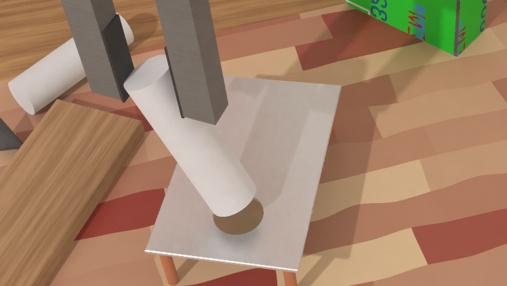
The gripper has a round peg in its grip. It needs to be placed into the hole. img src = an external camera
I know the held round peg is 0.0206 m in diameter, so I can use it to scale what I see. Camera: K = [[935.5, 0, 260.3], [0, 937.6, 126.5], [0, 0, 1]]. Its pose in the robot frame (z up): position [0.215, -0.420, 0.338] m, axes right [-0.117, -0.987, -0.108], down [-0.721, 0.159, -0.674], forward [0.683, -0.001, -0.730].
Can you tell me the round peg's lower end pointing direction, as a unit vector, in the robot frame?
[-0.22, -0.34, -0.91]
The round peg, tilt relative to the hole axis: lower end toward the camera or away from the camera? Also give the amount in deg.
Toward, 15°
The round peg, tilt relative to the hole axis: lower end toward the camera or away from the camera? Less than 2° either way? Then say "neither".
Toward
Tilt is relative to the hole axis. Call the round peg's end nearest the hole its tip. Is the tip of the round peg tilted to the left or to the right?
The tip is tilted to the right.
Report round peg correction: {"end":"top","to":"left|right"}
{"end":"top","to":"right"}
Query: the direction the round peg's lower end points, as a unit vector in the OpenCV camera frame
[0.46, 0.72, 0.52]
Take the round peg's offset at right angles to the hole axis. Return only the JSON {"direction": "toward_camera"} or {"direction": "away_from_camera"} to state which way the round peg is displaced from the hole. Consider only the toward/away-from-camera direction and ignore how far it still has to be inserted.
{"direction": "away_from_camera"}
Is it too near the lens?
No
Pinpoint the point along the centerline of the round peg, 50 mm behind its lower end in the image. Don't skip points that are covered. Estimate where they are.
[172, 108]
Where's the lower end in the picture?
[233, 198]
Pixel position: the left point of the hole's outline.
[213, 219]
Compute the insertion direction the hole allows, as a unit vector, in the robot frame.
[0.00, 0.00, -1.00]
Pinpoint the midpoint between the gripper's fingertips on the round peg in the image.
[159, 100]
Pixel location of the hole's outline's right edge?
[263, 208]
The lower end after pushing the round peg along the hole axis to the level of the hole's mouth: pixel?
[236, 212]
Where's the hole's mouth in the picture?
[238, 213]
